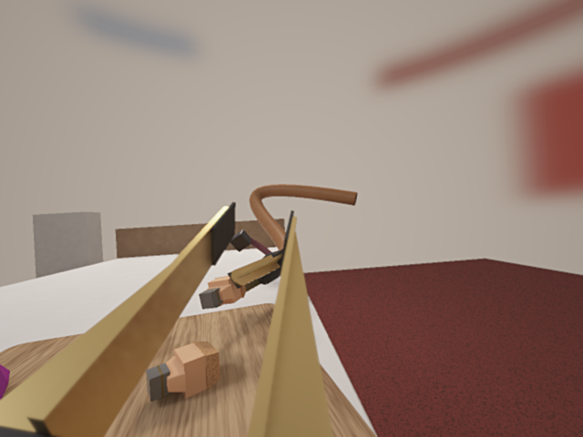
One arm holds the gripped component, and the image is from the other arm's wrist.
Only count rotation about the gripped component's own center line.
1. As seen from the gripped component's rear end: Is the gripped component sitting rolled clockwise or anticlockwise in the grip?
Anticlockwise
